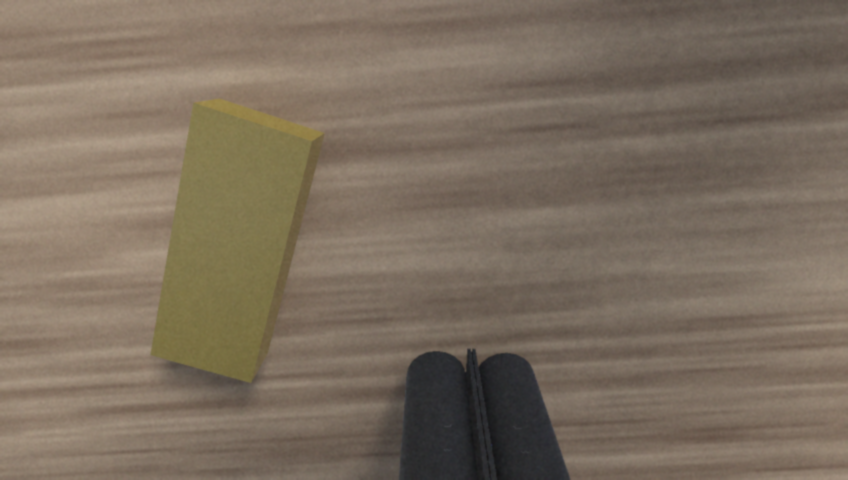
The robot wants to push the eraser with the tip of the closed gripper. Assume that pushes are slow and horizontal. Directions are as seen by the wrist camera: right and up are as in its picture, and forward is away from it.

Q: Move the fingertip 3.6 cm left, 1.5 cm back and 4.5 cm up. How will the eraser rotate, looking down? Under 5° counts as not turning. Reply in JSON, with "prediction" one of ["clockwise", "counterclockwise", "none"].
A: {"prediction": "counterclockwise"}
